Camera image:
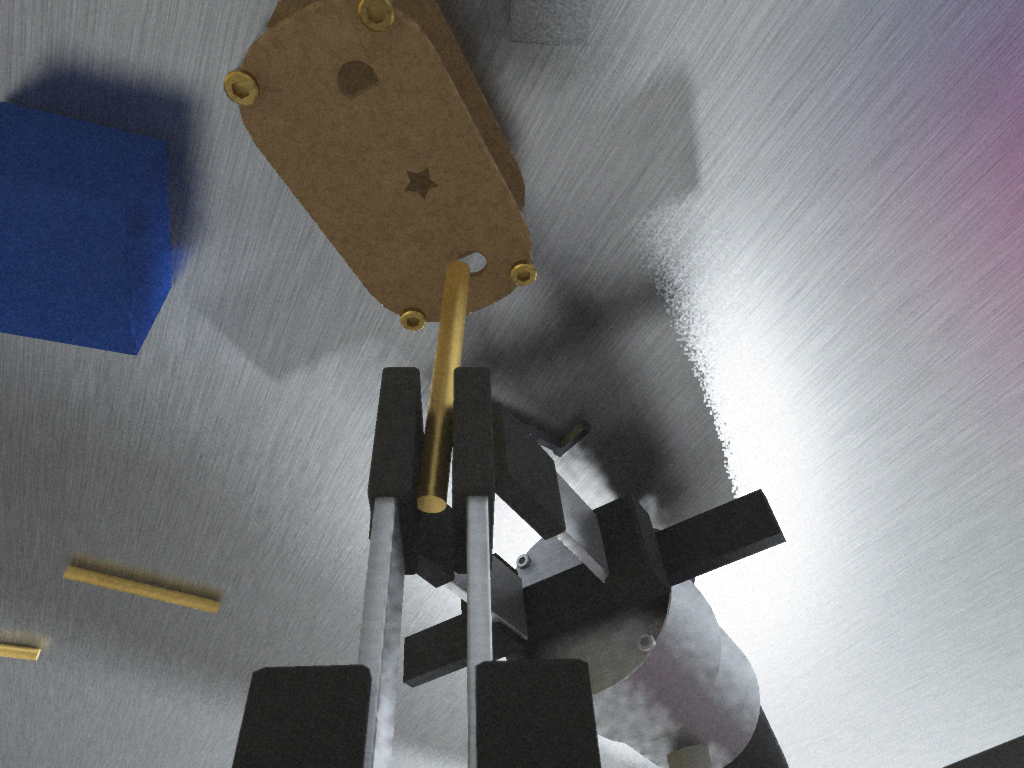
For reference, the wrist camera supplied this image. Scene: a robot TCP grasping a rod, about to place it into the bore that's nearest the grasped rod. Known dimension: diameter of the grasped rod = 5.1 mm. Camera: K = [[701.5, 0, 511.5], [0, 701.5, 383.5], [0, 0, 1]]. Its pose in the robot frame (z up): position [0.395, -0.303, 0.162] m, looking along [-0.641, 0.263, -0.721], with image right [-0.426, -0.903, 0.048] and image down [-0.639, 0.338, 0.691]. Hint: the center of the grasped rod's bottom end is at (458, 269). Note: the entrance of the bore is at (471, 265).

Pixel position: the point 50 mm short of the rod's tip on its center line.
(437, 450)

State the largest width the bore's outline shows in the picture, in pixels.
31 px

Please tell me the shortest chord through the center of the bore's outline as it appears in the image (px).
26 px

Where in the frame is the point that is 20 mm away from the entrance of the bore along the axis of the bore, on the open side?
(472, 320)

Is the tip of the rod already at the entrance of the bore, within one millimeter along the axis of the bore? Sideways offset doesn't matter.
no

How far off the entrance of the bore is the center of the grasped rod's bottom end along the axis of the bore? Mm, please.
4.6 mm

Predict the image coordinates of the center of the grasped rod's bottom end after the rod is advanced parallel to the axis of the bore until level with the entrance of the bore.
(458, 258)

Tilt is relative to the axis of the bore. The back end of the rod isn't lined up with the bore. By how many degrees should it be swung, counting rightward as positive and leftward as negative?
+4°

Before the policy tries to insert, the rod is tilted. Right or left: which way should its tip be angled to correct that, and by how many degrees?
Left, 4 degrees

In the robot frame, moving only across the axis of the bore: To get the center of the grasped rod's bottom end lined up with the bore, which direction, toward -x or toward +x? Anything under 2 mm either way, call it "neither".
-x

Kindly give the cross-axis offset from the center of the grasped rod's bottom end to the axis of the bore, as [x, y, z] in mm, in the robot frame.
[-3.1, -1.7, 0.0]

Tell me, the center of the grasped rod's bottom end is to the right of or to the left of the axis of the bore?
left

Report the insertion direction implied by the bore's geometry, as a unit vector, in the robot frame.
[0.00, 0.00, -1.00]

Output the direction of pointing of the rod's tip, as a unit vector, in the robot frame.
[0.02, -0.09, -1.00]

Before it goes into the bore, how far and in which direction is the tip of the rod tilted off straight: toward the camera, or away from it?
4° toward the camera

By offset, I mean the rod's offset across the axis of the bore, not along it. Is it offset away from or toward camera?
Toward

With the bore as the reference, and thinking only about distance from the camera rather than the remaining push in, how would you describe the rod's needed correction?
Further from the camera

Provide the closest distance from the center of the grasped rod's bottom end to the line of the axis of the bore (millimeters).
3.6 mm
